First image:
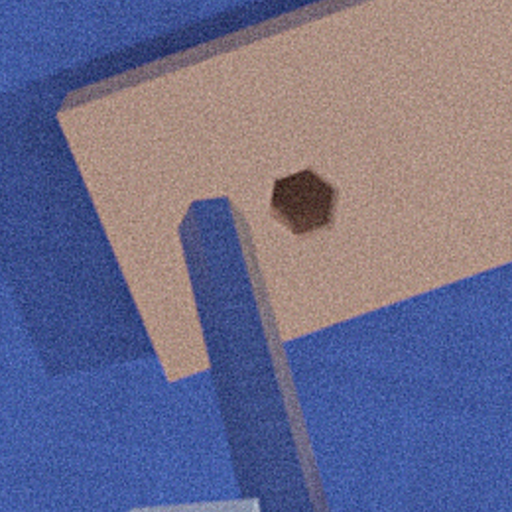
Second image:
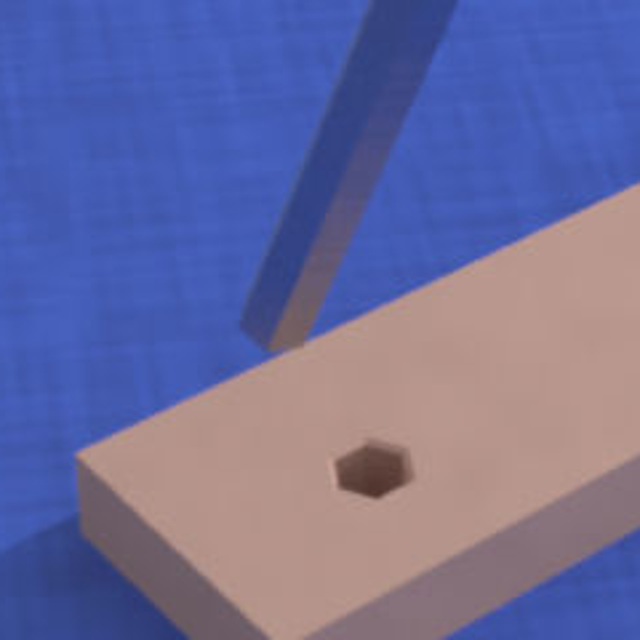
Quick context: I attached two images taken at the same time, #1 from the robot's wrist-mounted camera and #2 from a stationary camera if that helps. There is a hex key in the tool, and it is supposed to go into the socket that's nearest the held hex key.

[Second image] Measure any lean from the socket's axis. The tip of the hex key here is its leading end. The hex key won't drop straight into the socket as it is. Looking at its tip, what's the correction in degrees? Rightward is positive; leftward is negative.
+15.3°

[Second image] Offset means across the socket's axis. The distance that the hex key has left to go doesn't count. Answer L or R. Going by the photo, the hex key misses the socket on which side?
L

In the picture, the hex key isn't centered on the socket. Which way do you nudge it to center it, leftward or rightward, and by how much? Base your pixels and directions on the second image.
Rightward, 7.6 mm

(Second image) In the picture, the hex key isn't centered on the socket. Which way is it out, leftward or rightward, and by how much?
Leftward, 7.6 mm

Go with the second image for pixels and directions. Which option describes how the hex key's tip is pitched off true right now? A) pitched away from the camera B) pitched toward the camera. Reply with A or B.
A

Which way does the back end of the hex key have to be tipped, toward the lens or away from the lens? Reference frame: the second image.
Away from the lens

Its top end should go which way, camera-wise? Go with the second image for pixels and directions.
Away from the camera.

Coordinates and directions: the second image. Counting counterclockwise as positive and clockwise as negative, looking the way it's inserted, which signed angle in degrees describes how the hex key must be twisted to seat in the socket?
15.7°
